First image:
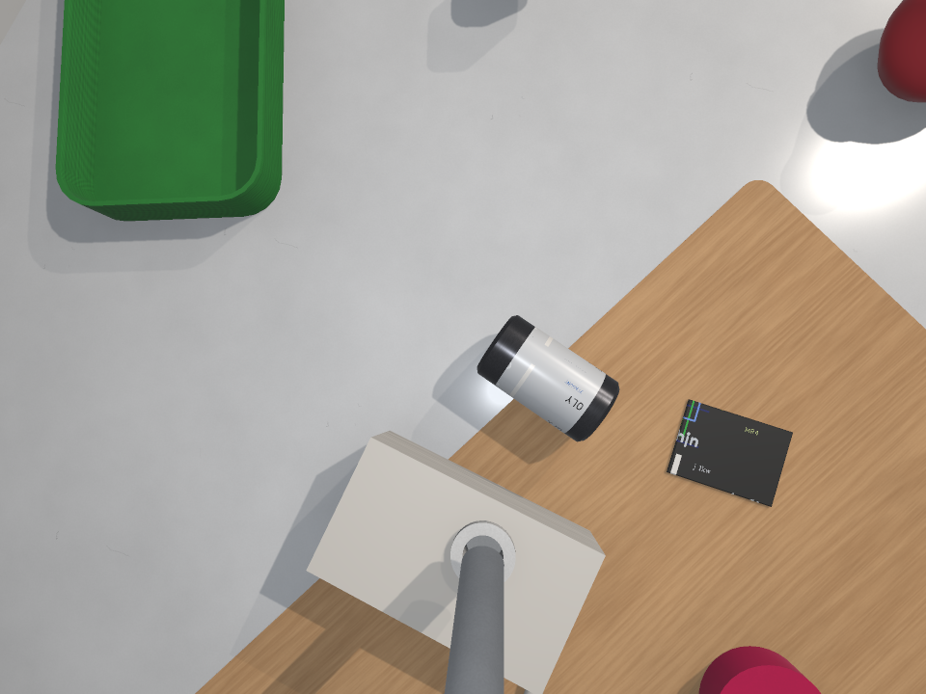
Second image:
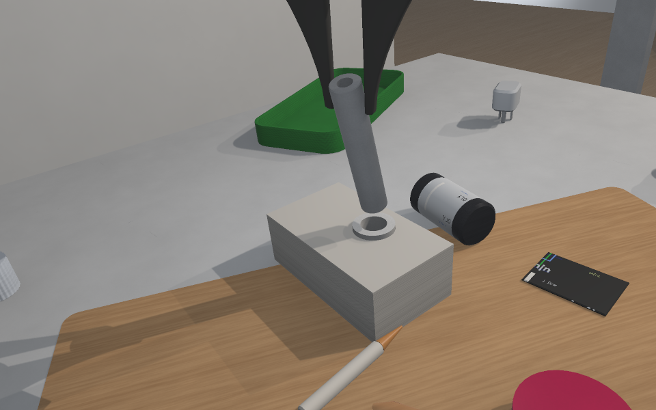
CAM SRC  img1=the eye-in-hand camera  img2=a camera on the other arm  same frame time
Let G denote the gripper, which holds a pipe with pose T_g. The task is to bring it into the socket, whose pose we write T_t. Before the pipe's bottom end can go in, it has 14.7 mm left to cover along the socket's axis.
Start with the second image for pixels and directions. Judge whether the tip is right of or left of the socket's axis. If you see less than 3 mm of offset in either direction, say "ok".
ok

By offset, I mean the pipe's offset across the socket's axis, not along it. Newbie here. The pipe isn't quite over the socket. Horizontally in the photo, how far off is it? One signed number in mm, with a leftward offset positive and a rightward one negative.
-0.9 mm

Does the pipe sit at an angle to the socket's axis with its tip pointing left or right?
Right

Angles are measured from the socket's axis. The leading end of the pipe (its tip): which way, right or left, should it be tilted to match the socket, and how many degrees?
Left, 7°

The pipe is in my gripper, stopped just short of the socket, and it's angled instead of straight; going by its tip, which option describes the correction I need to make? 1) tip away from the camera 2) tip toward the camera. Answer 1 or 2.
2

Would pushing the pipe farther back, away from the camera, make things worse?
Yes
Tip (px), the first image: (482, 564)
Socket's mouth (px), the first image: (482, 556)
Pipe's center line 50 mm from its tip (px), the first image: (476, 666)
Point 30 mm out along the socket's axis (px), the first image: (480, 581)
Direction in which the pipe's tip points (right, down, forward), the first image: [0.08, -0.22, 0.97]
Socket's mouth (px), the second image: (373, 223)
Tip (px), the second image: (374, 203)
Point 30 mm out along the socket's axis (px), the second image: (371, 182)
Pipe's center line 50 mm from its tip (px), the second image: (359, 143)
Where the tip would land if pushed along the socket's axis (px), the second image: (375, 222)
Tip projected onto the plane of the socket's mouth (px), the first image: (483, 553)
